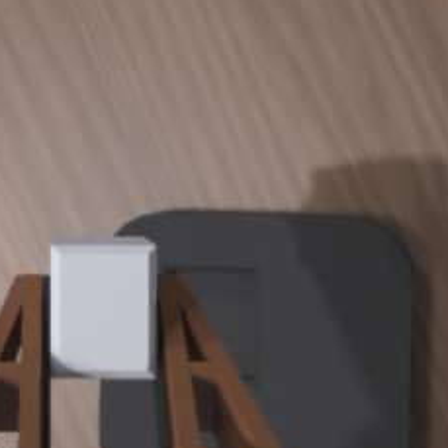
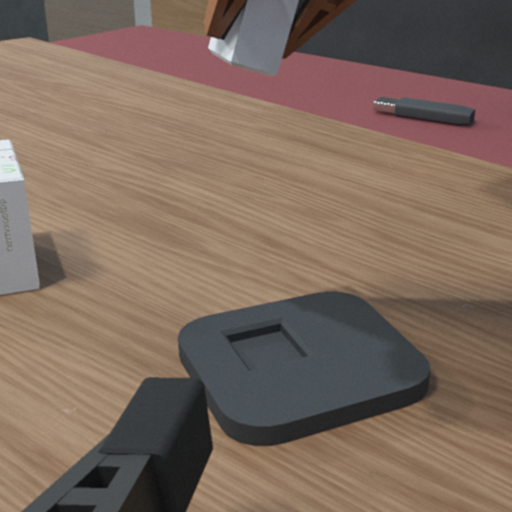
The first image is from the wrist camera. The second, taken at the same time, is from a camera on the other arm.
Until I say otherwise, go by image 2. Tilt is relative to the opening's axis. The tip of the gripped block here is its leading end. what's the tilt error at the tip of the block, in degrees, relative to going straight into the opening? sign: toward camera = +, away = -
+7.1°
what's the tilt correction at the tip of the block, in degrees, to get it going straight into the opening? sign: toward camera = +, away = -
-7.1°
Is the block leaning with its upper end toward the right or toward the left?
Its upper end is leaning toward the right.
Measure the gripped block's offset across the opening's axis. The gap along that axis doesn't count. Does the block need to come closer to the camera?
Yes.
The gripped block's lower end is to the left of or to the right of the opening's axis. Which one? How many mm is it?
Left, 4.7 mm
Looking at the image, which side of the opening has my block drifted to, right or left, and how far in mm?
Left, 4.7 mm
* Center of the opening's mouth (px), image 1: x=210, y=325
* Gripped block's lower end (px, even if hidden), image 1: x=97, y=295
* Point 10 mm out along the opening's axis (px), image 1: x=198, y=332
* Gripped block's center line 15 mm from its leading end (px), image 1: x=102, y=307
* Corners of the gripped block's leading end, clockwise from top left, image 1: x=58, y=244, x=136, y=244, x=135, y=346, x=58, y=346
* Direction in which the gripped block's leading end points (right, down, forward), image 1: [0.00, -0.04, 1.00]
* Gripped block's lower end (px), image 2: x=241, y=64
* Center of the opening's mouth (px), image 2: x=266, y=342
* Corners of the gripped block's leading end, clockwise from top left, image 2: x=212, y=53, x=249, y=64, x=270, y=76, x=231, y=65
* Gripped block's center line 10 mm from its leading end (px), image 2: x=253, y=21
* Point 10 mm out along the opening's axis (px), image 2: x=266, y=308
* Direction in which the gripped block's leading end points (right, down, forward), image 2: [-0.33, 0.91, 0.26]
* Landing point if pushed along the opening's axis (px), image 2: x=247, y=322
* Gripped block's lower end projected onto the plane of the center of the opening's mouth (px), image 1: x=207, y=259
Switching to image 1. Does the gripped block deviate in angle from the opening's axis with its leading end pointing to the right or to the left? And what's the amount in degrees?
Left, 18.2°
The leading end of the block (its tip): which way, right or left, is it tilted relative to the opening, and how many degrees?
Left, 18.2°
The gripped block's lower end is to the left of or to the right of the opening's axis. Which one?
Left
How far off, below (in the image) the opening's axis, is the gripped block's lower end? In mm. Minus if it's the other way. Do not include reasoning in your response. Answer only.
-11.4
